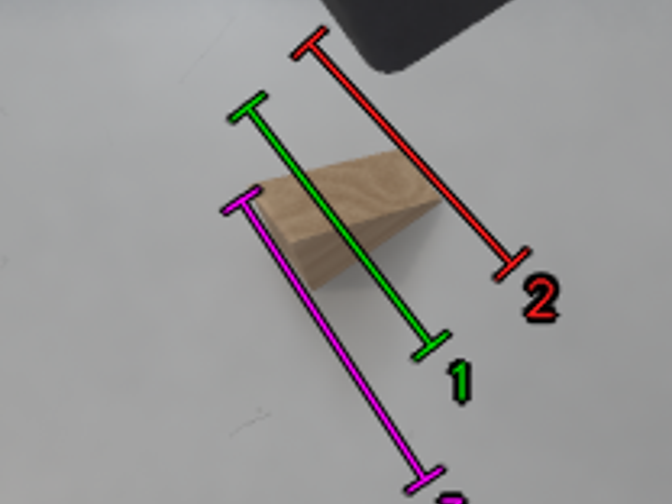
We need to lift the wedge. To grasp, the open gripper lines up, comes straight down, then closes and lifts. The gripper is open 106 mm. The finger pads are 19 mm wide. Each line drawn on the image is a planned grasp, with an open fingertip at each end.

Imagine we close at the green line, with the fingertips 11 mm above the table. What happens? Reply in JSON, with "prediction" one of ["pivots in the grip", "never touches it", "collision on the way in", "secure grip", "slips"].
{"prediction": "secure grip"}
